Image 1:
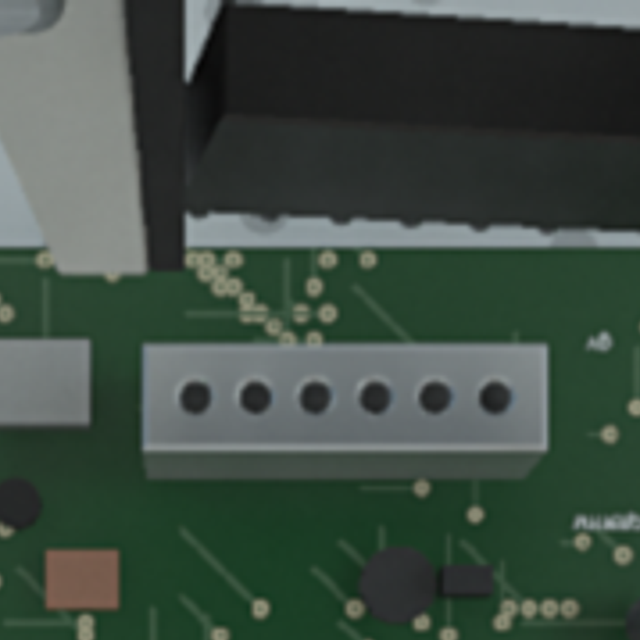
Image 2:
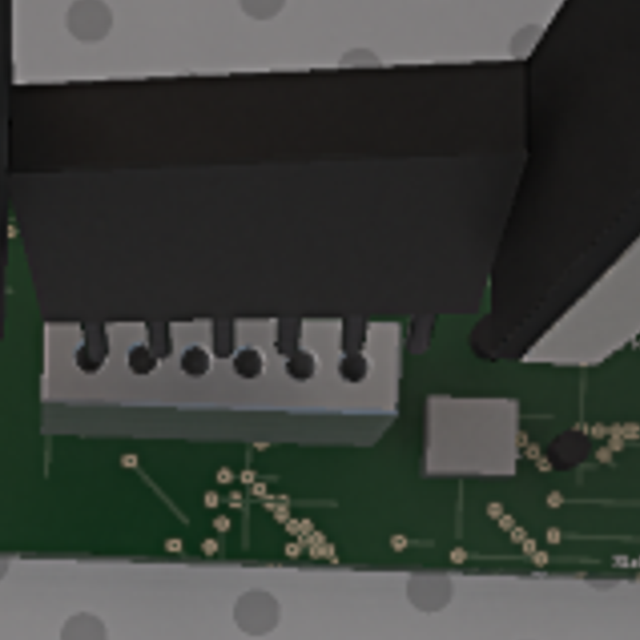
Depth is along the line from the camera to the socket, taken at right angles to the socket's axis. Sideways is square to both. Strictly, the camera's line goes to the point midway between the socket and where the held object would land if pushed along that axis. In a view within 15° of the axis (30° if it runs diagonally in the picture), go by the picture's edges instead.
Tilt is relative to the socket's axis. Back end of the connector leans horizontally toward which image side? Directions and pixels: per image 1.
Right

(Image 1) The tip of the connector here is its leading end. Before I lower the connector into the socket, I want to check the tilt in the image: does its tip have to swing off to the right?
Yes

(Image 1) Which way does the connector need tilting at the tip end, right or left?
Right

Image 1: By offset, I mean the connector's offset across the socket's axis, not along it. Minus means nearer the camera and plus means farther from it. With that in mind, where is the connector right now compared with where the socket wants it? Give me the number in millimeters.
+6 mm

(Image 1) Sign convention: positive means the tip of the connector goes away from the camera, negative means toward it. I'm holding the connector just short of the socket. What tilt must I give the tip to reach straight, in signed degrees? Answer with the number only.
-5
